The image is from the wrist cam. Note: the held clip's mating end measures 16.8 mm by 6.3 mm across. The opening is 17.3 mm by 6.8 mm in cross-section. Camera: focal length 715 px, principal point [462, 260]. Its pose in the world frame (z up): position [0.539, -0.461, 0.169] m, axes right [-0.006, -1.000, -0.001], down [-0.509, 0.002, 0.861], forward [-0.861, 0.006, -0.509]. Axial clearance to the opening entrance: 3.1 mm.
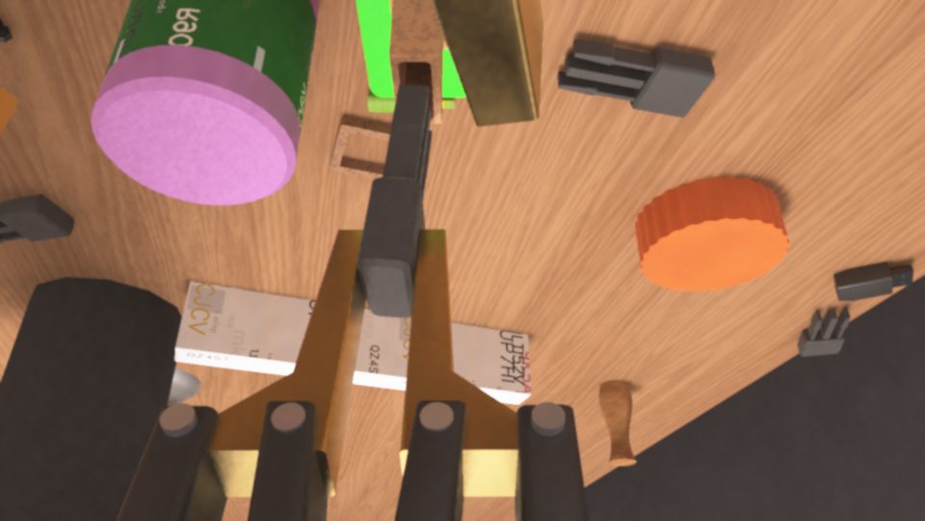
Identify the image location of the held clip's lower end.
[416, 110]

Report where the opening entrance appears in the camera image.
[416, 92]

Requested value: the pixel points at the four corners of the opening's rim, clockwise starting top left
[397, 61], [430, 61], [434, 119], [404, 119]

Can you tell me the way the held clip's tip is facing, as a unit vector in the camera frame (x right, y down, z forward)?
[0.08, -0.85, 0.52]

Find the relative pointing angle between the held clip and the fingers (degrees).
19 deg

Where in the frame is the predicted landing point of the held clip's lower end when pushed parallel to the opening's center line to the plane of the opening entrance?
[416, 100]

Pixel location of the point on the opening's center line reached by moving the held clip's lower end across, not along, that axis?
[416, 103]

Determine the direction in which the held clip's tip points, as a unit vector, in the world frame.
[-0.01, -0.08, -1.00]

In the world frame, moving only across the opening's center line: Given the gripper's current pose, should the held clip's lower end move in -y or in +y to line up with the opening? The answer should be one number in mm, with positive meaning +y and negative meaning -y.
0

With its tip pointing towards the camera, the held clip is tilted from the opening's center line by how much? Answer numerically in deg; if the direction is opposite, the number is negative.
0

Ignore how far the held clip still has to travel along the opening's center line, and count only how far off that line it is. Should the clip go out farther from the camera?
No

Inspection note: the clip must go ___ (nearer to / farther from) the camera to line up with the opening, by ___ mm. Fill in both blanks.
Nearer to, 2 mm

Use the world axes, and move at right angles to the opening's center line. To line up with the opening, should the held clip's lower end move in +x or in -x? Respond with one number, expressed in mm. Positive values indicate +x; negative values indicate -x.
2

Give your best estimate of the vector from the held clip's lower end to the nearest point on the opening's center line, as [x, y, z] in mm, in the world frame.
[2.4, -0.2, 0.0]

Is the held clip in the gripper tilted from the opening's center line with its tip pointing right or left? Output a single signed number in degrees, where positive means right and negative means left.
5

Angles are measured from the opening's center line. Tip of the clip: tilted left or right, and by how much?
Right by 5°

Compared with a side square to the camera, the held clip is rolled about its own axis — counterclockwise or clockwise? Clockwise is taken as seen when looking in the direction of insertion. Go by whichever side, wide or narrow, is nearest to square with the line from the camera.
Counterclockwise

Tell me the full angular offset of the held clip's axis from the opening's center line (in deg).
5 deg
